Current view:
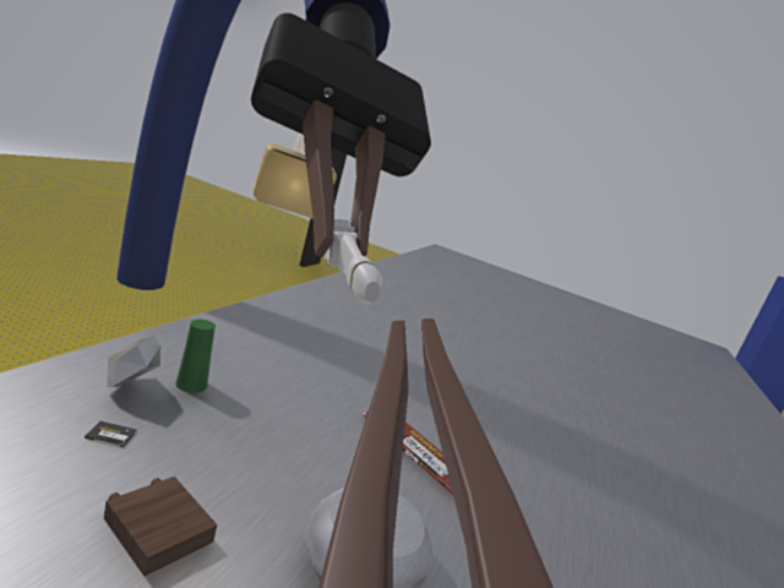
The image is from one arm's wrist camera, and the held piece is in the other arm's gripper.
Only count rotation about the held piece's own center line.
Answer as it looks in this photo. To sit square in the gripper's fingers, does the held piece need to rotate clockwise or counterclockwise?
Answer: Clockwise
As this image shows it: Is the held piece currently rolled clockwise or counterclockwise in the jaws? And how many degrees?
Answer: 17° counterclockwise
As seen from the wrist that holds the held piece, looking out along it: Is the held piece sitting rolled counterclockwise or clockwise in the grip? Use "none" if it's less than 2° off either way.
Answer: Clockwise
